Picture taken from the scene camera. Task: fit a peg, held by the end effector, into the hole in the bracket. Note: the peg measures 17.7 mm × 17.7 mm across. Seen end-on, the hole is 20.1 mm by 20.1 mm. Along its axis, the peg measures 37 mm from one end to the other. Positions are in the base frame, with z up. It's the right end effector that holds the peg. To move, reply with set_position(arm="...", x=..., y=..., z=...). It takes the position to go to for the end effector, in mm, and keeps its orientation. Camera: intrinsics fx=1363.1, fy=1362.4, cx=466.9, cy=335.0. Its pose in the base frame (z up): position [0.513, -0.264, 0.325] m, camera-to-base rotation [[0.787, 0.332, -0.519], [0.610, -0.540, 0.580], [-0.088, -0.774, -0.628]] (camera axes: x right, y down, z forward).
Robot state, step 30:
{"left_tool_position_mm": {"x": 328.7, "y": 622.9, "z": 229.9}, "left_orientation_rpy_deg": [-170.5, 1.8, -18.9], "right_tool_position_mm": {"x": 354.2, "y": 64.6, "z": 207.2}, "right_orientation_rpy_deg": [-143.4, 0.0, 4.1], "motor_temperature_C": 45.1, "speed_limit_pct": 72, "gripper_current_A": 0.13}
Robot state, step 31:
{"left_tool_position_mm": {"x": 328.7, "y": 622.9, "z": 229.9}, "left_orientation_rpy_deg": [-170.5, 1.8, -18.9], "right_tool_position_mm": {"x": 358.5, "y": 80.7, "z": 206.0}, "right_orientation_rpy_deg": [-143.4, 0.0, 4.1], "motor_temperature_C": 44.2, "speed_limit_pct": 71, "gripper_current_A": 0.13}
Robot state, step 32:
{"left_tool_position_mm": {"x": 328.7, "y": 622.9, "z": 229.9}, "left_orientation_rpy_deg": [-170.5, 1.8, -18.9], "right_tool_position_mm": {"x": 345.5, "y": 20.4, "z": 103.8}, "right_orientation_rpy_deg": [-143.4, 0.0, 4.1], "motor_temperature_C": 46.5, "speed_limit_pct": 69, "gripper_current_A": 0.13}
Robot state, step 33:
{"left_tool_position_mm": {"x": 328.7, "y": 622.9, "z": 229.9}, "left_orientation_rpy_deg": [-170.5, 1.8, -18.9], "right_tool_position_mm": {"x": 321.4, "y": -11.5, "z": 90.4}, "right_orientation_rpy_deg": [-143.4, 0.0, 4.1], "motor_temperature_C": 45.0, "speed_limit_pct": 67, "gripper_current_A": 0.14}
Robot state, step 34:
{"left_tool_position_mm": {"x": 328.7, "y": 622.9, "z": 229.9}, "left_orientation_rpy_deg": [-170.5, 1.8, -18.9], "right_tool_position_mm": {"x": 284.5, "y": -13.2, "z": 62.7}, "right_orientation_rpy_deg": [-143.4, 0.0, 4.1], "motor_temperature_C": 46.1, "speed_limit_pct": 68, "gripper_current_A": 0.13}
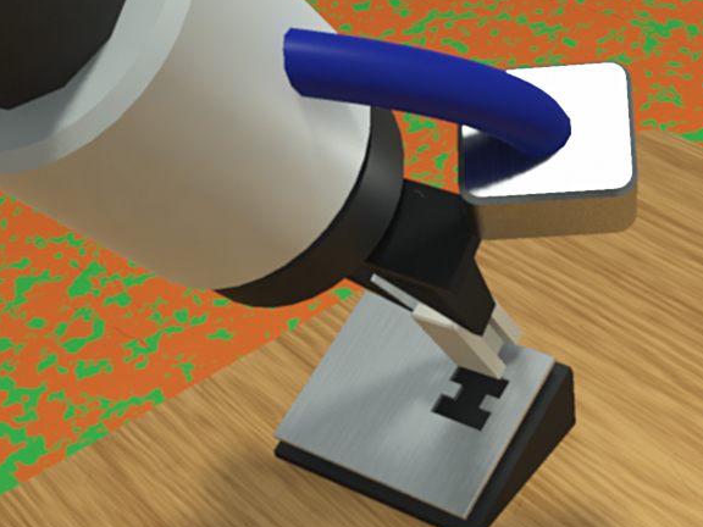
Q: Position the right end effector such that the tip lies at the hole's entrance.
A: set_position(arm="right", x=285.3, y=-26.6, z=52.6)
